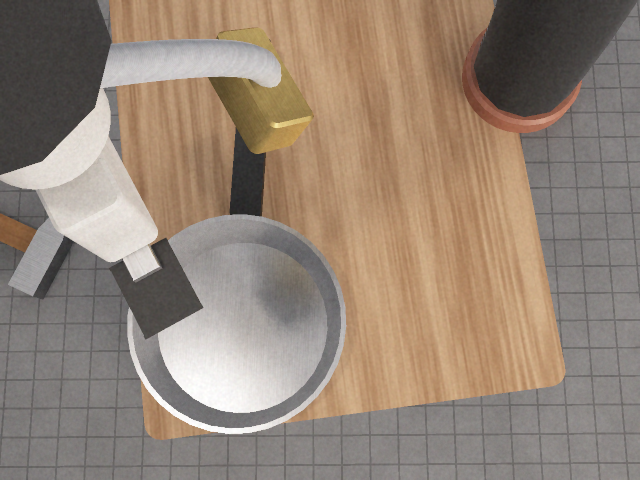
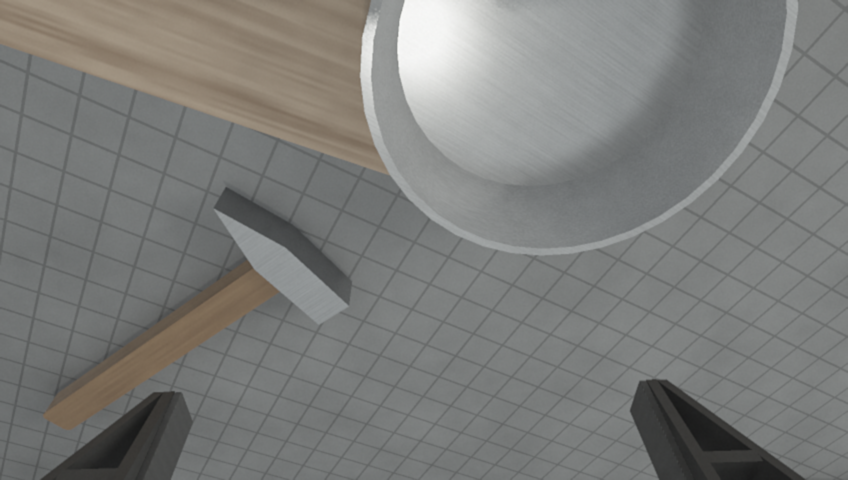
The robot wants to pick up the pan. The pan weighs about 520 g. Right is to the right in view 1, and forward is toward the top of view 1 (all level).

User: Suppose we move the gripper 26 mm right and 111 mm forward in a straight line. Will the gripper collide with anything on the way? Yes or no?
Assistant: No
